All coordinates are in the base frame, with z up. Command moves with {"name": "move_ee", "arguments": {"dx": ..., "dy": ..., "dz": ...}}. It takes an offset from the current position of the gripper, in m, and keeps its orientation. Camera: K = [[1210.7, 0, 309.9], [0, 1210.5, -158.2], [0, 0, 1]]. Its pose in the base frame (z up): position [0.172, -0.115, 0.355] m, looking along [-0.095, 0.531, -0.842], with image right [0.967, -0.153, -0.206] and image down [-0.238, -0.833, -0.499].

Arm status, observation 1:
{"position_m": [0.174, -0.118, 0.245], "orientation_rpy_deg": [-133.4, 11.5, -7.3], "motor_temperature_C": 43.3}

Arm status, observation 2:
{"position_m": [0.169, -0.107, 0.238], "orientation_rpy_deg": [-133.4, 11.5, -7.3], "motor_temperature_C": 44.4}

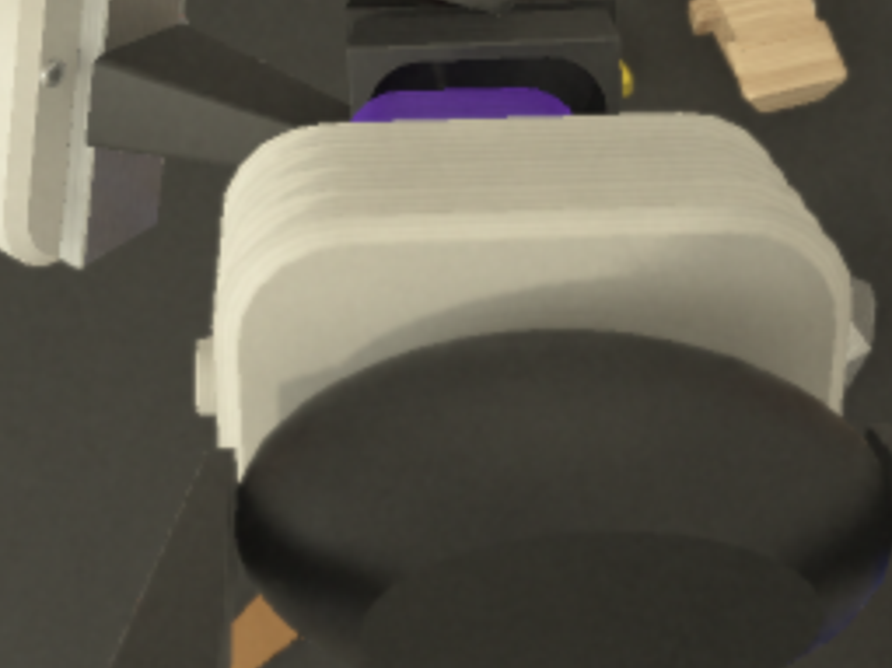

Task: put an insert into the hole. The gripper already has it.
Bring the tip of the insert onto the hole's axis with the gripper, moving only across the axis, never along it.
{"name": "move_ee", "arguments": {"dx": 0.004, "dy": 0.001, "dz": 0.001}}
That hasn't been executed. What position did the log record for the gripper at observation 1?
[0.174, -0.118, 0.245]
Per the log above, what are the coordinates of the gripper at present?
[0.169, -0.107, 0.238]
